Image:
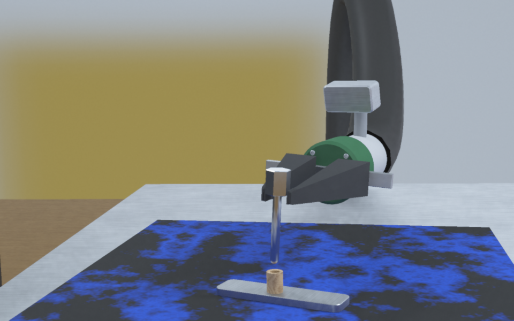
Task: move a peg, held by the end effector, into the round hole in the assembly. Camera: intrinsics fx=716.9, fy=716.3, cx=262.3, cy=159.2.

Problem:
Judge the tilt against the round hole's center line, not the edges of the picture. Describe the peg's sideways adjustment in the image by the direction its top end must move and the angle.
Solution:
Left, 3°
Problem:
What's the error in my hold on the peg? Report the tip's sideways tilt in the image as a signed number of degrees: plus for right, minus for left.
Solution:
-3°
